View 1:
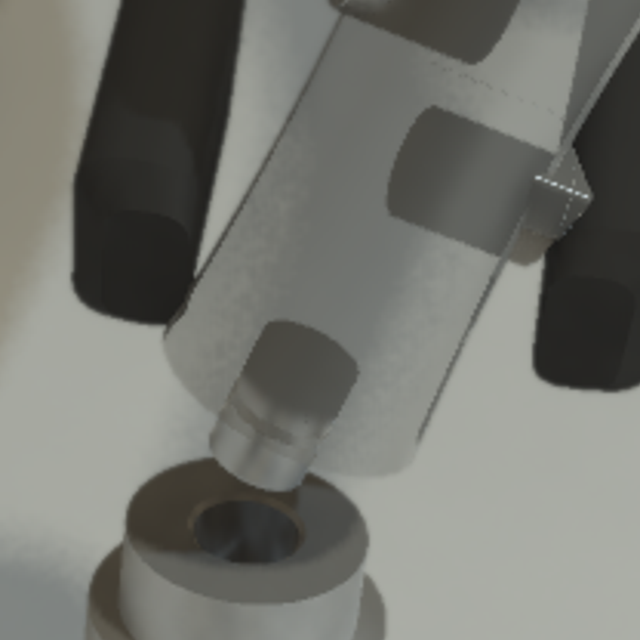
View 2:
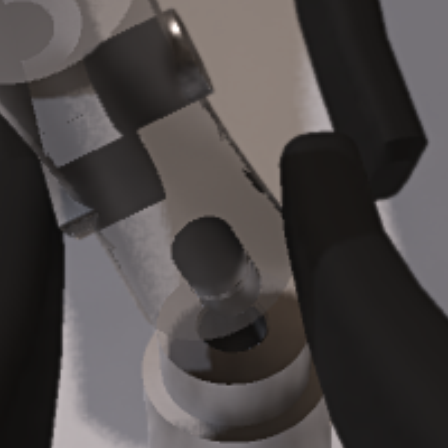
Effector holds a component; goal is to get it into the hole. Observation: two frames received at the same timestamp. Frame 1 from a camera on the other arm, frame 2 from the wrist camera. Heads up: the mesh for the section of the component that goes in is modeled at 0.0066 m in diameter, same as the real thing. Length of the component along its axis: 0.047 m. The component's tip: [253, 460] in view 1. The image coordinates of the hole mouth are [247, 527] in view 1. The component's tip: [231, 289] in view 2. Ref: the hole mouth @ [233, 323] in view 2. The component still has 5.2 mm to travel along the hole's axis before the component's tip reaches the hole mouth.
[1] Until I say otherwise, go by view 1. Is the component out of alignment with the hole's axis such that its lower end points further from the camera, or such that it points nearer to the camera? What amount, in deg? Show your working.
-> If it were straight, the component would be seen about 55° from end-on
It's seen about 63° from end-on
Its back end leans 63 - 55 = 8° further from the camera, so its lower end points nearer to the camera
Answer: nearer, 8°
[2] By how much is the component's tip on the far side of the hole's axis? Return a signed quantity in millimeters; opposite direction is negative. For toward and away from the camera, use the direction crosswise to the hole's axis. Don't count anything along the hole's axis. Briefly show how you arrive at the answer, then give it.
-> View 1: lower end at [253, 460], hole at [247, 527]
View 2: lower end at [231, 289], hole at [233, 323]
Let g be the gap along the axis, d the offset away from view 1's camera, and s the offset to the right in view 1
s ≈ -0.1 mm
In view 1 it looks 4.2 mm out along the axis: 0.8 g + 0.6 d = 4.2
In view 2 it looks 3.4 mm out along the axis: 0.66 g - 0.75 d - 0.08 s = 3.4
Solving: g = 5.2 mm, d = 0.1 mm
Answer: +0.1
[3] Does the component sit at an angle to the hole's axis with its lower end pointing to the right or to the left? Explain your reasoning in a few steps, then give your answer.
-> Lower end at [253, 460]
30 mm back along its center line: [471, 46]
If it were straight, that would be at [306, 28]
The difference has a component of 168.9 px to the right
At about 17.55 px/mm, that's 168.9 / 17.55 = 9.6 mm
Its back end leans asin(9.6 / 30) = 19° that way, so its lower end points to the left
Answer: left
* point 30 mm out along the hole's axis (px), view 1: [297, 111]
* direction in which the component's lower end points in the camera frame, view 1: [-0.39, 0.77, 0.51]
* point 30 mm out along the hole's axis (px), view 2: [219, 104]
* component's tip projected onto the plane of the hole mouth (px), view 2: [233, 324]
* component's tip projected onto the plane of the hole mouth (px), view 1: [245, 526]
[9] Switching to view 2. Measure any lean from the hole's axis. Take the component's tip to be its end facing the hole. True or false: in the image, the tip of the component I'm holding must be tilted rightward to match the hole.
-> False
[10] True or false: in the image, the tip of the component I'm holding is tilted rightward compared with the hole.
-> True
